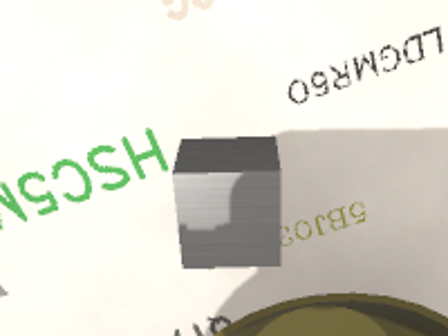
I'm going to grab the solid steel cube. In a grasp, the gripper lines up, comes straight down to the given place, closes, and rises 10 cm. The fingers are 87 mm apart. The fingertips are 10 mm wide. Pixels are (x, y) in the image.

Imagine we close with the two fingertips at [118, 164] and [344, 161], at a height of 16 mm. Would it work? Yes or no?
Yes
